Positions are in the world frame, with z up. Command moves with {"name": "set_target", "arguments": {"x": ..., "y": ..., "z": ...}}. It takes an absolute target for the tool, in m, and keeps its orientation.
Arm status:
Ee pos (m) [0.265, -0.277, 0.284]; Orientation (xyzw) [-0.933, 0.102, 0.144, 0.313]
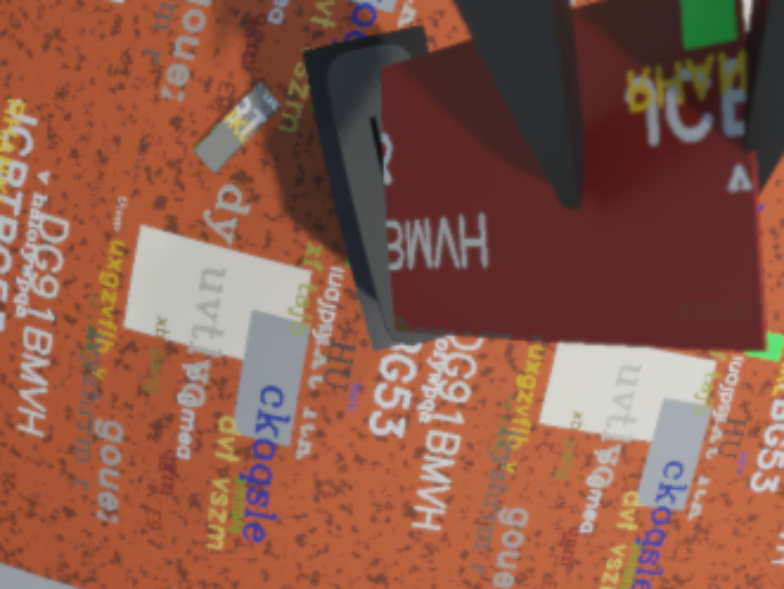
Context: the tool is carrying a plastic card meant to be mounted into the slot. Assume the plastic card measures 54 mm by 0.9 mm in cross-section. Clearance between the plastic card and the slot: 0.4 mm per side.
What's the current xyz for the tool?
[0.265, -0.277, 0.284]

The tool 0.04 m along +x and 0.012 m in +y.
{"name": "set_target", "arguments": {"x": 0.305, "y": -0.265, "z": 0.284}}
